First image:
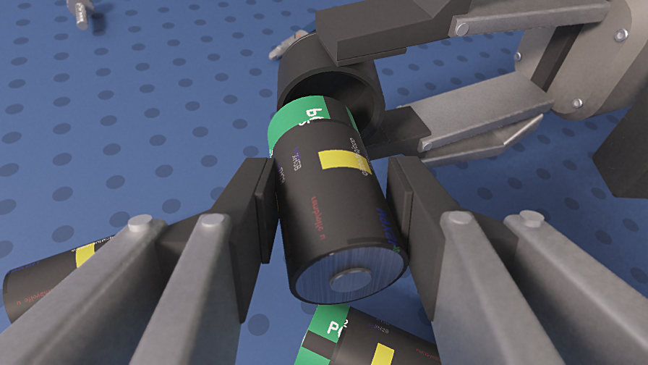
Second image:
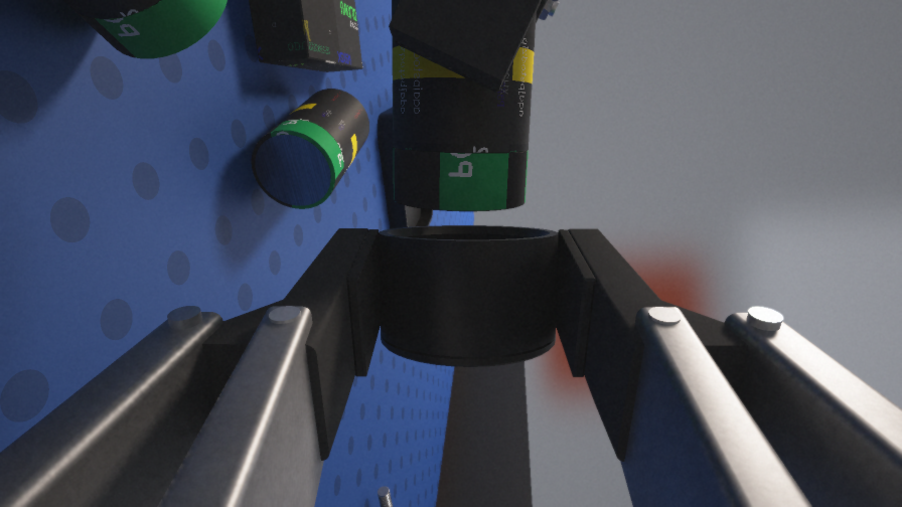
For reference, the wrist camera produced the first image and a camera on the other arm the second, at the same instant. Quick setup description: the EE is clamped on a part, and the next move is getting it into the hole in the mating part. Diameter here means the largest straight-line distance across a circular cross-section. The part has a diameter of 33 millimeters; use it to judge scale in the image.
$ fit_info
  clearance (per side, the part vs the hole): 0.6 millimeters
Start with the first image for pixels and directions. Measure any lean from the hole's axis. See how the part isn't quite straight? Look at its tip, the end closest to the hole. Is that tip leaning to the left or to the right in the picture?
Left
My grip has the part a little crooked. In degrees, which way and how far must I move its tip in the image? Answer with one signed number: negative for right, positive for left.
-7.8°
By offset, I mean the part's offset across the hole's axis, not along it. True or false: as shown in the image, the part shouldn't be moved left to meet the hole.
True
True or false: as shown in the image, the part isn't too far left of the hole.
False
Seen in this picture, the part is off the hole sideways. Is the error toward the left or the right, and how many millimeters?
Toward the left, 8 mm
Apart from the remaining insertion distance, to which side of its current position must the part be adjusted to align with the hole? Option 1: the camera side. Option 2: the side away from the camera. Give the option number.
1
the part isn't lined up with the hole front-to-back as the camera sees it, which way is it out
back, away from the camera
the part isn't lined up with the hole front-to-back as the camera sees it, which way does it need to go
forward, toward the camera
